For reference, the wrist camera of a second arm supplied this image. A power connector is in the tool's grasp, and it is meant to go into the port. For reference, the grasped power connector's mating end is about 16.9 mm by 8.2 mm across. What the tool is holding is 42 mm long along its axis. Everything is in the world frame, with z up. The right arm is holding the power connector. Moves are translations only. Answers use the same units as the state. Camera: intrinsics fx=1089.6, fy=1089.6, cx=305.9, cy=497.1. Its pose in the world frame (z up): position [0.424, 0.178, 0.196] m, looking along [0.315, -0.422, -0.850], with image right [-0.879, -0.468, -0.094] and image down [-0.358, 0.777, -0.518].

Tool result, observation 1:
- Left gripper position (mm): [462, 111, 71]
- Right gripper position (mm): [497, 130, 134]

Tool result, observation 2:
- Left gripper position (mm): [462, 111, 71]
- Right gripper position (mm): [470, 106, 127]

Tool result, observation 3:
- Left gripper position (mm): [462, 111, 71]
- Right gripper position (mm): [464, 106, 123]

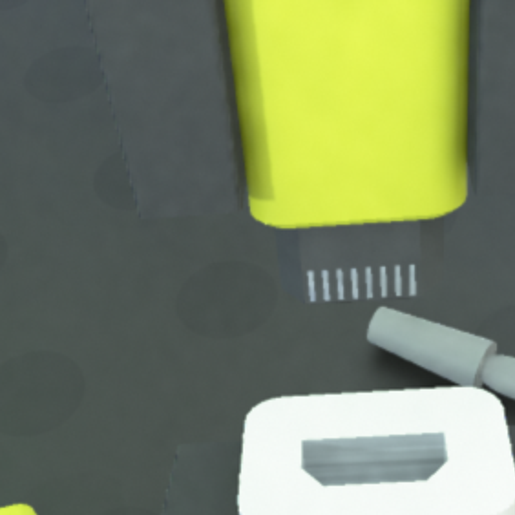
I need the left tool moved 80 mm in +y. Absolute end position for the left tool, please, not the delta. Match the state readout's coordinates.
[462, 191, 71]
